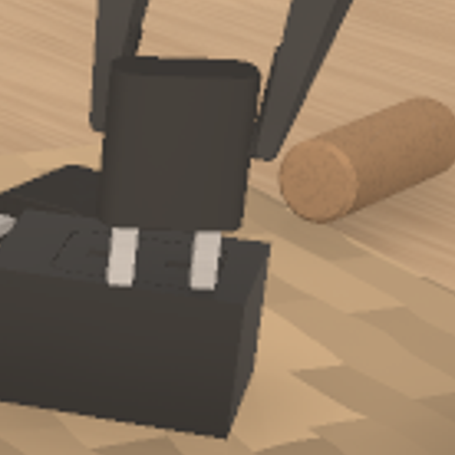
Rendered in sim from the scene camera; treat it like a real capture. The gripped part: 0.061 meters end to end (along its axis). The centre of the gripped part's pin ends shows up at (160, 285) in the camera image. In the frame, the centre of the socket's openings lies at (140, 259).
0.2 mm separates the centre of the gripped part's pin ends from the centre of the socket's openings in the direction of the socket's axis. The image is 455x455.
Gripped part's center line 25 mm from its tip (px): (170, 198)
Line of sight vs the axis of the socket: 70°
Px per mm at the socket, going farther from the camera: 1.2
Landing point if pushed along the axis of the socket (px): (160, 285)
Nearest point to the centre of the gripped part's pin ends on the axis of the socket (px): (140, 258)
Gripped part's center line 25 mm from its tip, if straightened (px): (170, 198)

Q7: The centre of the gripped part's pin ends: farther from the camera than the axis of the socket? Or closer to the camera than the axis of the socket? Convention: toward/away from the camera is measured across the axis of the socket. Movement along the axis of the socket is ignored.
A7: Closer

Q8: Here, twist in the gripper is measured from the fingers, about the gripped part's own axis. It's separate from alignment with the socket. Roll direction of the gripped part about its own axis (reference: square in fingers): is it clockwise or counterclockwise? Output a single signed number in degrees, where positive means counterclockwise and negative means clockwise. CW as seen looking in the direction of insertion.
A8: 26

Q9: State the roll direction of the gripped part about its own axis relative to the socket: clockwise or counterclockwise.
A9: Counterclockwise
